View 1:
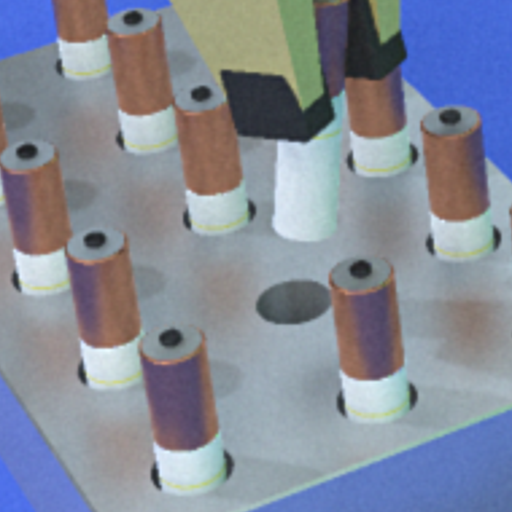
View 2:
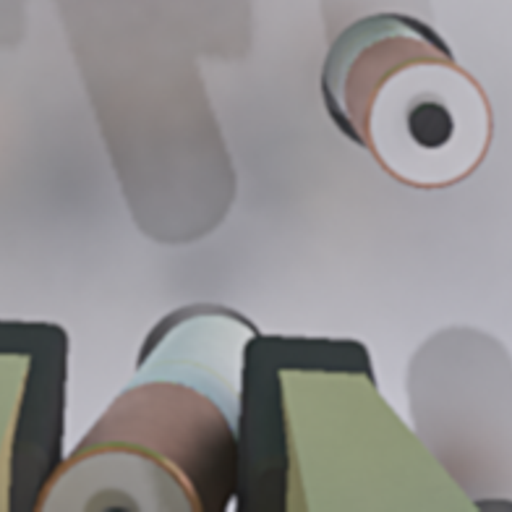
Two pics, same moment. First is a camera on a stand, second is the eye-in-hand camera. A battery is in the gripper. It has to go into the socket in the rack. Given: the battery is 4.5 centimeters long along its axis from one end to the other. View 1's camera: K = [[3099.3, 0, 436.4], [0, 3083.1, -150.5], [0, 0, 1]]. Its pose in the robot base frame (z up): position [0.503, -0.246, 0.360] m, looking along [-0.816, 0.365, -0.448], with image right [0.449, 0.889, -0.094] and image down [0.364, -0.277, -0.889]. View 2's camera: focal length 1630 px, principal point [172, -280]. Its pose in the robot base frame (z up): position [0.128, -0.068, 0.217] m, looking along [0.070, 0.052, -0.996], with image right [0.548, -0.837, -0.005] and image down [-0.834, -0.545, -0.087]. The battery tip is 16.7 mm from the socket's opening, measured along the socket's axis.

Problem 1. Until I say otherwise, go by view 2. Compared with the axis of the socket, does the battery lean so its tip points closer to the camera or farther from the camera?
farther
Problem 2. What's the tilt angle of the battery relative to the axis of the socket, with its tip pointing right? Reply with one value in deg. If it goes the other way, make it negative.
8
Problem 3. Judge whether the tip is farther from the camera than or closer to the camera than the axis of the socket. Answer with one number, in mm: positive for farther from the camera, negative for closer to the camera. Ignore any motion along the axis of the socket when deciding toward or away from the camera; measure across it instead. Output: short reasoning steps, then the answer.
View 2: tip at [213, 379], socket at [204, 374]
View 1: tip at [304, 227], socket at [294, 302]
Let g be the gap along the axis, d the offset away from view 2's camera, and s the offset to the right in view 2
s ≈ 0.7 mm
In view 2 it looks 0.4 mm out along the axis: 0.29 g + 0.96 d - 0.01 s = 0.4
In view 1 it looks 12.0 mm out along the axis: 0.82 g + 0.32 d - 0.47 s = 12.0
Solving: g = 16.9 mm, d = -4.7 mm
Answer: -4.7
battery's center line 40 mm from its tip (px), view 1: [316, 12]
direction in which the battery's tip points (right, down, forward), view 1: [-0.06, 0.92, 0.38]
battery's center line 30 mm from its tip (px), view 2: [156, 474]
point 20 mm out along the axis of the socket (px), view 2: [208, 450]
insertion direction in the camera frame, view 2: [0.00, 0.09, 1.00]
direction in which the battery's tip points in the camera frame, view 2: [0.15, 0.18, 0.97]
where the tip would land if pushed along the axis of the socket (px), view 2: [209, 323]
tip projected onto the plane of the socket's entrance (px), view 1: [316, 309]
